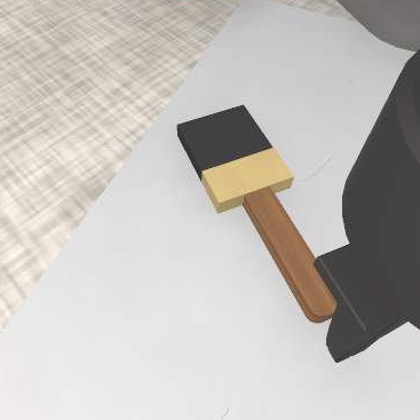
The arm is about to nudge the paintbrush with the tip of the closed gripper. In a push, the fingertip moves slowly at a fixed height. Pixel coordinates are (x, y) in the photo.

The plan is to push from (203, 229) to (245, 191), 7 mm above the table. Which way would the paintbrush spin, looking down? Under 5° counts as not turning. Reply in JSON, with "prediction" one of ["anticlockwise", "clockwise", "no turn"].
{"prediction": "no turn"}
